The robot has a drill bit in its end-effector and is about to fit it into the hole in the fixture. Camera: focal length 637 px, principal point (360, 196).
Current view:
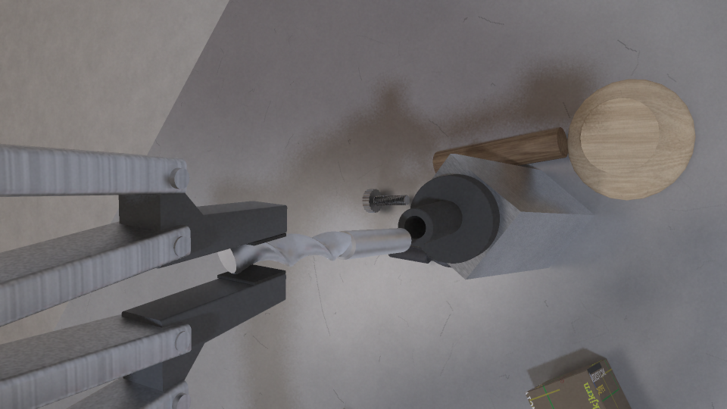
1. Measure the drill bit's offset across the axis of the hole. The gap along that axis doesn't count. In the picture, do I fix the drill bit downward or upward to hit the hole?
Fix it upward in the picture.

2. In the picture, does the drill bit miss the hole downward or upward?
It misses downward in the picture.

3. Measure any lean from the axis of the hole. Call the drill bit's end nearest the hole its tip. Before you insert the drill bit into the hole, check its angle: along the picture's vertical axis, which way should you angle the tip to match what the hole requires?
Up

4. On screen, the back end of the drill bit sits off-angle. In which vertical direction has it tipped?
Up

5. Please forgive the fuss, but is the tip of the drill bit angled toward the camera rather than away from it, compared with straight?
No
